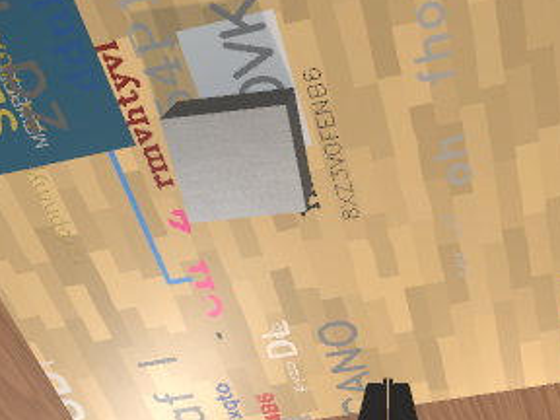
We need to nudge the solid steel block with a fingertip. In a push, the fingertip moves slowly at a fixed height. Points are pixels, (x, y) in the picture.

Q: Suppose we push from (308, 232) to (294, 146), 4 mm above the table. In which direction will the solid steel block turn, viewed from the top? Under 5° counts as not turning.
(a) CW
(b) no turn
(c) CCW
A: c
